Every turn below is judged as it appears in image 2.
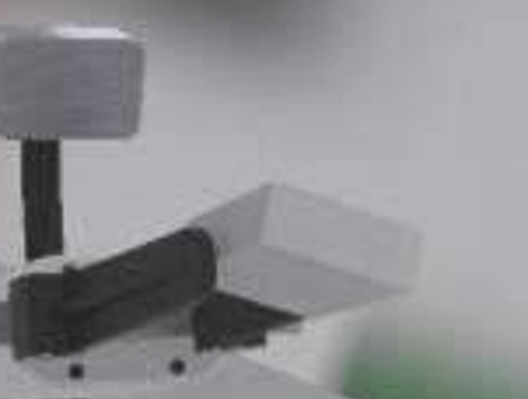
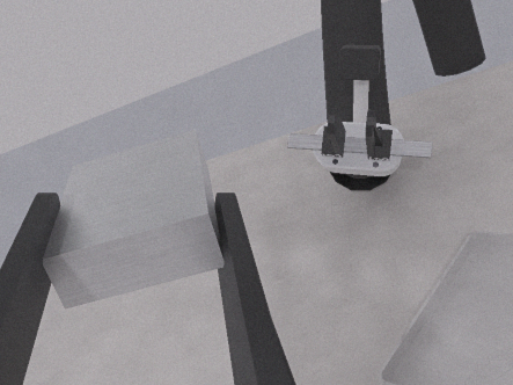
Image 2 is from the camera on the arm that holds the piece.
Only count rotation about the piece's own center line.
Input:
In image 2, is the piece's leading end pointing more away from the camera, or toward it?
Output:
Away
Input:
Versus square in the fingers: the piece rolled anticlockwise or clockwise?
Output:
Anticlockwise
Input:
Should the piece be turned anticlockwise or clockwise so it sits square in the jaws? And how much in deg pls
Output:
17.9° clockwise
